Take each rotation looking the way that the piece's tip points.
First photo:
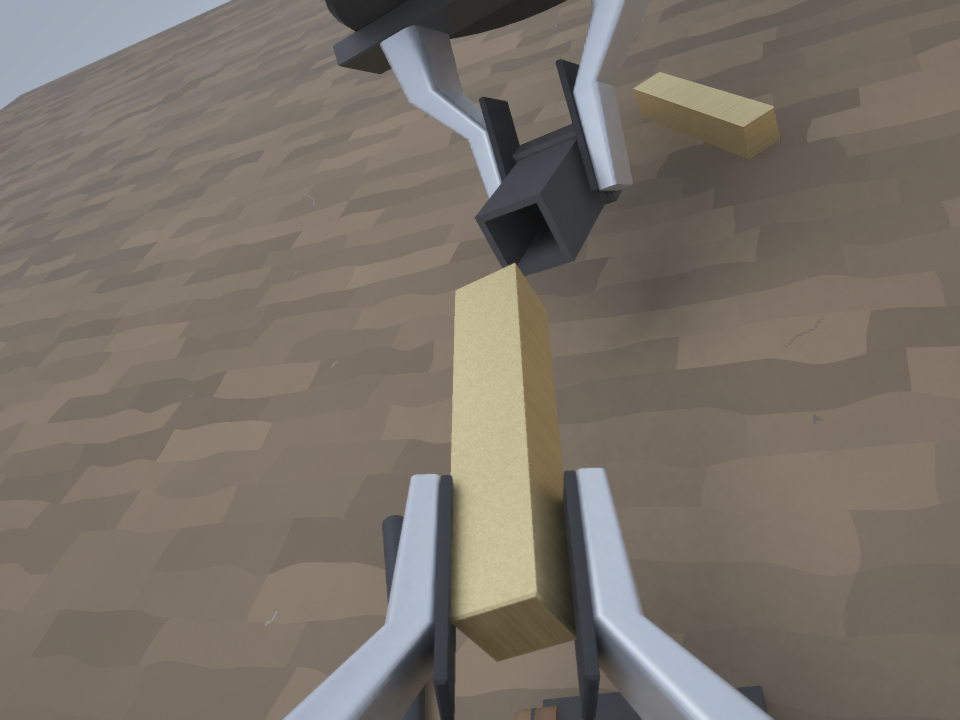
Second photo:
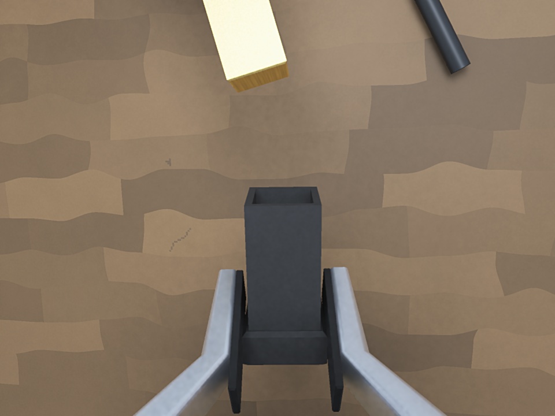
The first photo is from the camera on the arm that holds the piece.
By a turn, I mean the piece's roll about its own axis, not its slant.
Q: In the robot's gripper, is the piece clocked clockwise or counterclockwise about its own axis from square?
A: counterclockwise
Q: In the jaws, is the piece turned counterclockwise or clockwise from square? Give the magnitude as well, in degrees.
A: counterclockwise, 27°
